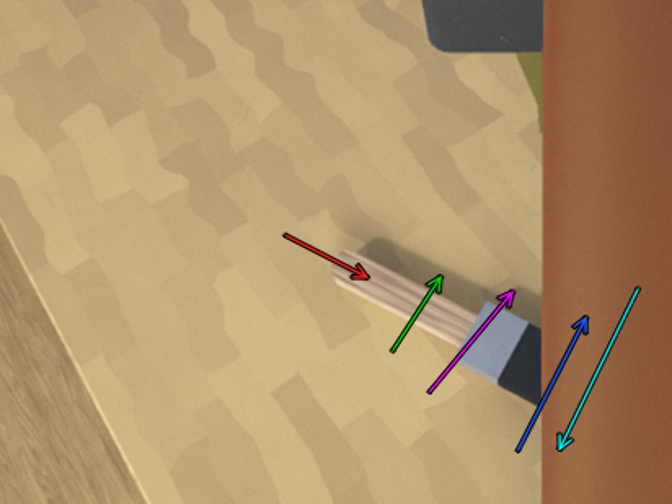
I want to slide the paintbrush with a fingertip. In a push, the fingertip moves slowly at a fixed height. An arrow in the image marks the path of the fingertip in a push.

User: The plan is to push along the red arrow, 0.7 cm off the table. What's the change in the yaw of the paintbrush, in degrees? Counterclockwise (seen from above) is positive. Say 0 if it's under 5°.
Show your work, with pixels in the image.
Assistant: The push goes from (285, 235) to (366, 277).
In the image, it goes mostly right.
The center of mass is at (474, 334).
The push's line passes through the center of mass.
Pushing right, through the center of mass, slides it with almost no turn.
Answer: 0
